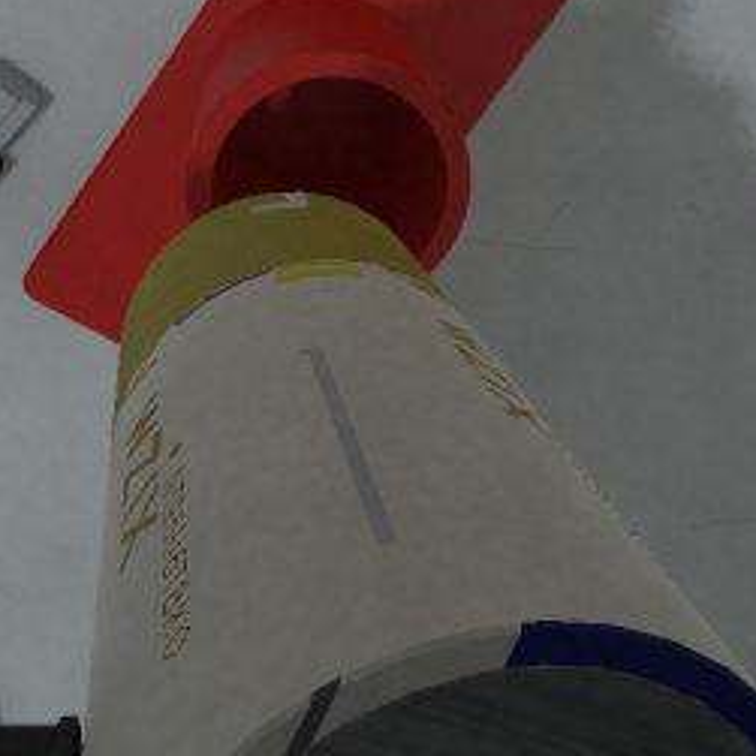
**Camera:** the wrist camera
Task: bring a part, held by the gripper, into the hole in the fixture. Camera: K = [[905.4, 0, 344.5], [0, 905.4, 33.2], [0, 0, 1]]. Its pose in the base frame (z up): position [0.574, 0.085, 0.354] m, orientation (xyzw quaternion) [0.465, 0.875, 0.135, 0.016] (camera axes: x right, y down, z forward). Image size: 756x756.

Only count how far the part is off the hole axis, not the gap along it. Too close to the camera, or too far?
Too close.
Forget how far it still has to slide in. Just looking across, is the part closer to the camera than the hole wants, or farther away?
closer
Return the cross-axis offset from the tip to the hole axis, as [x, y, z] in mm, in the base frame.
[-3.8, 7.7, 0.0]
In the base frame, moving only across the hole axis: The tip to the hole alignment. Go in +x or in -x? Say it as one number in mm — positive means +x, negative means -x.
-3.8
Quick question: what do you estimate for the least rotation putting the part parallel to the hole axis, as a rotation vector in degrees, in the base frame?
[0, 10, 0]
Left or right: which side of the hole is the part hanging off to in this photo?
left
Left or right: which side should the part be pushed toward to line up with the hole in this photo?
right
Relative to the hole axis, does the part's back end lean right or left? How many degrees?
right, 7°
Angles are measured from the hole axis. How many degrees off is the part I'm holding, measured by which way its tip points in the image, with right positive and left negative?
-7°
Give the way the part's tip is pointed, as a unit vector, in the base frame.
[0.18, 0.00, -0.98]
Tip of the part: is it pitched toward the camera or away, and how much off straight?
Away, 8°
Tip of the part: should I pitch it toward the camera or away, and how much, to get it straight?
Toward, 8°
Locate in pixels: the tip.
[281, 344]
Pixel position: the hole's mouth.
[330, 190]
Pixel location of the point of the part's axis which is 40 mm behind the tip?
[367, 626]
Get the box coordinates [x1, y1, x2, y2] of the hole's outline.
[210, 77, 448, 296]
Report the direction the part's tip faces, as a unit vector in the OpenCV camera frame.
[-0.20, -0.10, 0.97]
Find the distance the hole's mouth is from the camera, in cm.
13.7 cm
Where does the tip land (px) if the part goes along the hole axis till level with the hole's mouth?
[273, 185]
